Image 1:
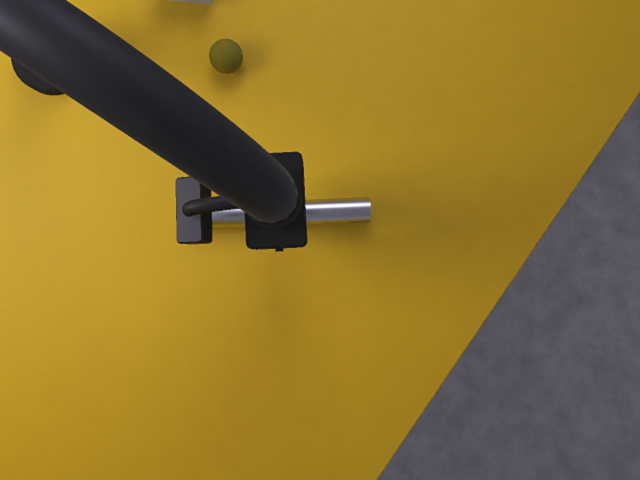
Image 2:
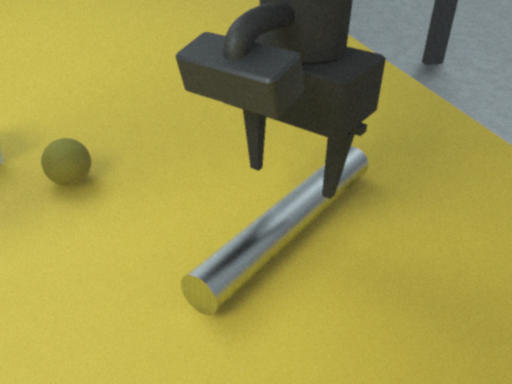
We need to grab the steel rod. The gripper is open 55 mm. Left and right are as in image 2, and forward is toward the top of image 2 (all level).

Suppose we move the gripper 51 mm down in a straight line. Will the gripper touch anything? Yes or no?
Yes
